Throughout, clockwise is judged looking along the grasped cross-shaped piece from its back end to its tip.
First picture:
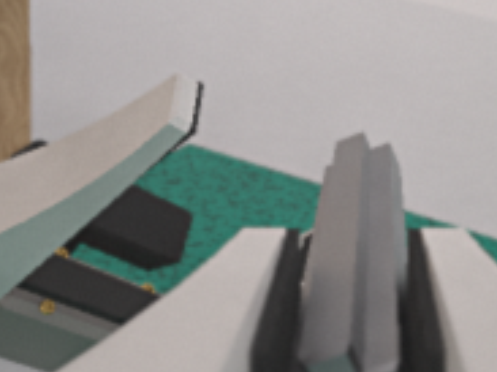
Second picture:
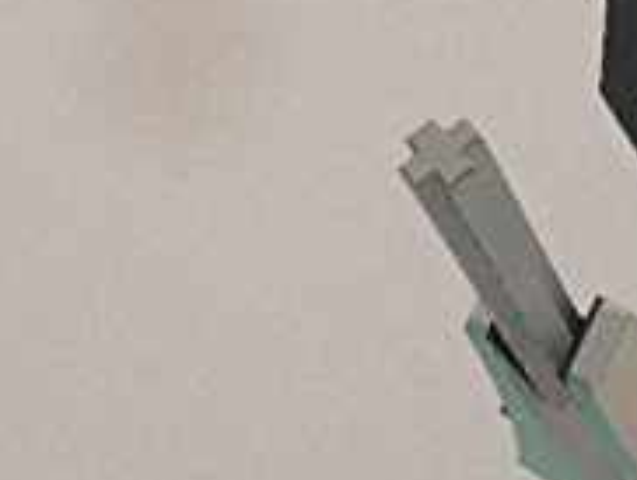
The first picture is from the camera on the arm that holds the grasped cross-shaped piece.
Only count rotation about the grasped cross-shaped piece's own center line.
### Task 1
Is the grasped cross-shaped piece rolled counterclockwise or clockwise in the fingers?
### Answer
counterclockwise

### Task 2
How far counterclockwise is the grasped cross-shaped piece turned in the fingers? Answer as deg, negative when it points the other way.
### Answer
+22

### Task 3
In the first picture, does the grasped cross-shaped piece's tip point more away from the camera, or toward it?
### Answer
away
